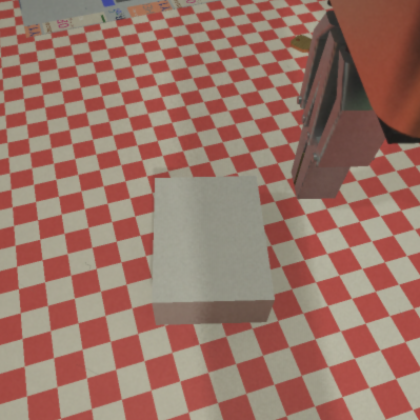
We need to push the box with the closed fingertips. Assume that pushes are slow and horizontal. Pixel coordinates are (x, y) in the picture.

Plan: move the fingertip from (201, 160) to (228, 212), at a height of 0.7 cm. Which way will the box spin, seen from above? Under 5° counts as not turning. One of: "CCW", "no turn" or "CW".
CW
